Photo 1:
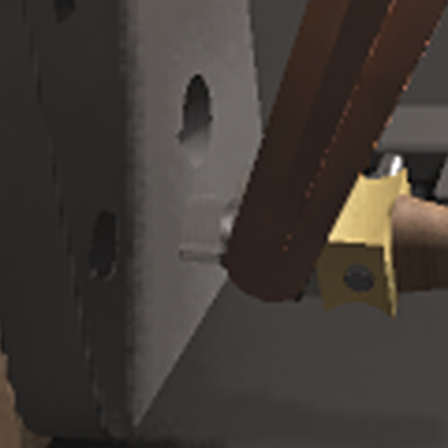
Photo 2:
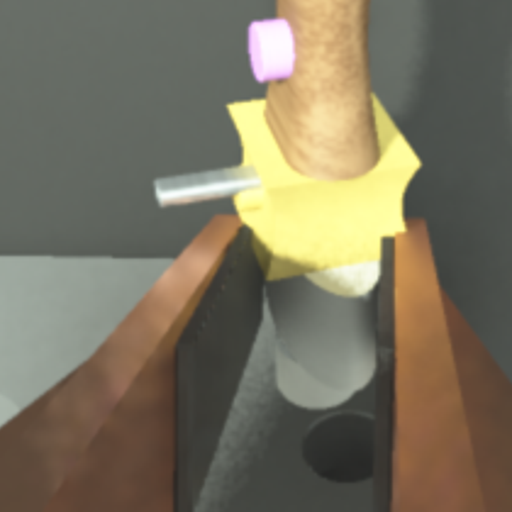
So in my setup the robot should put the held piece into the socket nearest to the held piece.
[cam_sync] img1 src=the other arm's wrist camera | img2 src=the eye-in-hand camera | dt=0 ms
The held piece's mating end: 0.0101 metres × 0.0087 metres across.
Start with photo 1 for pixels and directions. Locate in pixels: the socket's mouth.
(105, 244)
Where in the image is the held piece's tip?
(190, 225)
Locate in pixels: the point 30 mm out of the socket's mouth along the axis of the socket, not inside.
(306, 252)
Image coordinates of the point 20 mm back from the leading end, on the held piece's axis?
(325, 237)
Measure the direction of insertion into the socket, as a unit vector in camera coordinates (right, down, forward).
[-0.95, -0.07, 0.30]
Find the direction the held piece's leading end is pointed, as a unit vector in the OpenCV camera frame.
[-0.95, -0.13, 0.28]
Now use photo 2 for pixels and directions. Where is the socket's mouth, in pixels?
(347, 445)
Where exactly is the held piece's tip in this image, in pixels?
(317, 380)
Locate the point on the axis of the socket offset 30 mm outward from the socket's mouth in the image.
(347, 238)
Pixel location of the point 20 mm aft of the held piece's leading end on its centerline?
(319, 226)
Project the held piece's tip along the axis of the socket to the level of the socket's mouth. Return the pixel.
(319, 458)
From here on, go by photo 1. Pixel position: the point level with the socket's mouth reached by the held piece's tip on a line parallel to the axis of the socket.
(111, 222)
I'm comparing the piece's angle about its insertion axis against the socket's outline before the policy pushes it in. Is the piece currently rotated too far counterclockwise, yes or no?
Yes.
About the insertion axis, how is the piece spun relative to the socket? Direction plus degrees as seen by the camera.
CCW 20°
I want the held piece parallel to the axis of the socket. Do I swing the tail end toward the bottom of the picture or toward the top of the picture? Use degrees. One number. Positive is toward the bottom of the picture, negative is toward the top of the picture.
-3
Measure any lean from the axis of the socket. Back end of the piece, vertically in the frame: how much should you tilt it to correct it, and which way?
3°, up
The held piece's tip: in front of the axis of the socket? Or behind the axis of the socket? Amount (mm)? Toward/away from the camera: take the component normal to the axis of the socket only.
Behind, 1.8 mm
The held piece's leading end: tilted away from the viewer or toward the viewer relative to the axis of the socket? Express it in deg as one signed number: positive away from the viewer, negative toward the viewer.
0
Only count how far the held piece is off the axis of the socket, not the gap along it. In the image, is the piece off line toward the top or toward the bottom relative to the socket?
Toward the top
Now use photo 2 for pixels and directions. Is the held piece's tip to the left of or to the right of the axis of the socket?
Left
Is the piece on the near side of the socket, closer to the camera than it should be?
Yes
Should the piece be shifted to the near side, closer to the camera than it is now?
No
